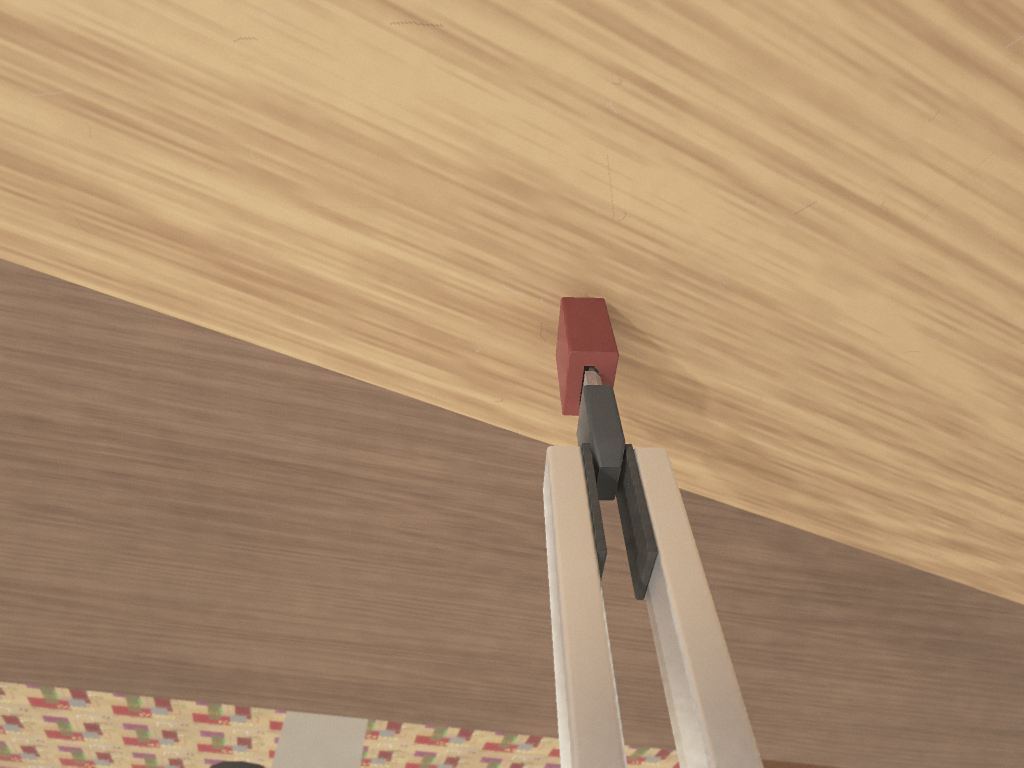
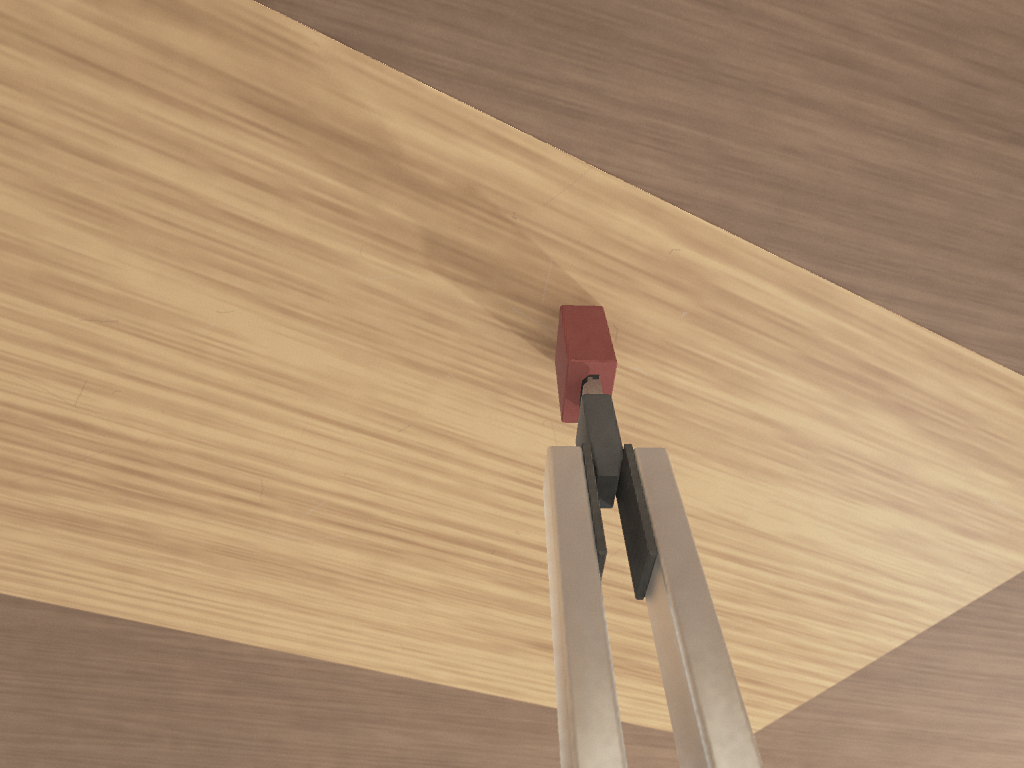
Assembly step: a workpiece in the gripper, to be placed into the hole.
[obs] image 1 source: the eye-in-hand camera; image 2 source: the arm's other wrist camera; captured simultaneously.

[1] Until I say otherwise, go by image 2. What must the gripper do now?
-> It's lined up and straight, so push it straight in.
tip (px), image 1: [590, 390]
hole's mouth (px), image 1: [589, 386]
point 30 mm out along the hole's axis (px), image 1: [603, 460]
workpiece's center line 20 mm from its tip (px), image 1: [599, 438]
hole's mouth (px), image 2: [588, 393]
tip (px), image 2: [589, 398]
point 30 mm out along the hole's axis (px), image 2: [601, 468]
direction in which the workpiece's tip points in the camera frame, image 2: [-0.01, -0.62, 0.79]
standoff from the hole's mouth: 1.9 mm
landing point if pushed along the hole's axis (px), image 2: [588, 393]
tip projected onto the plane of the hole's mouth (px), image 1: [589, 385]

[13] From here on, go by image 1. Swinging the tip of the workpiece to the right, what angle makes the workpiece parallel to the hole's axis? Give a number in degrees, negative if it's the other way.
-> 0.0
